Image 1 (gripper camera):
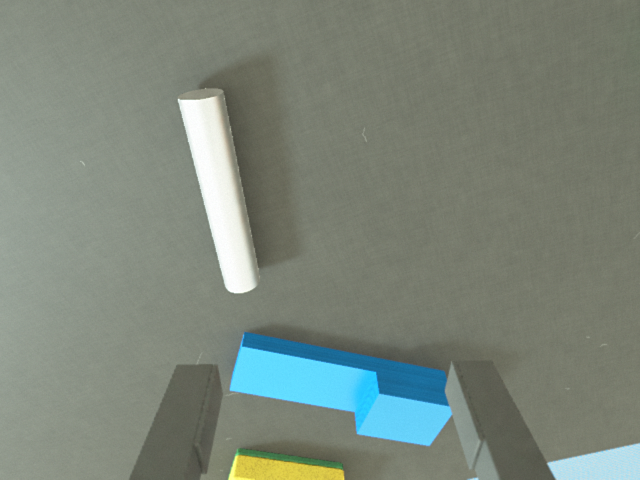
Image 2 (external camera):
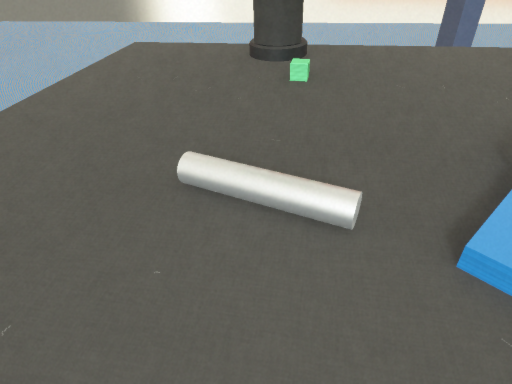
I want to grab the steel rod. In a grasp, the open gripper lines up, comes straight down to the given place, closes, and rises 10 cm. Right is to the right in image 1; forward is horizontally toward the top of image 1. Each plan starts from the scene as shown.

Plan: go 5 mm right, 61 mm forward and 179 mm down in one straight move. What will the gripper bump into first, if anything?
The table

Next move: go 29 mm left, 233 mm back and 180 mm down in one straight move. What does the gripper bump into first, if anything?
The stepped plastic block

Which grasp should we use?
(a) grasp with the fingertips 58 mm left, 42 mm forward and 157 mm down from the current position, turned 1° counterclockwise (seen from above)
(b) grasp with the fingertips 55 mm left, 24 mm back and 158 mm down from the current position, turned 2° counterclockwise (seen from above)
(b)
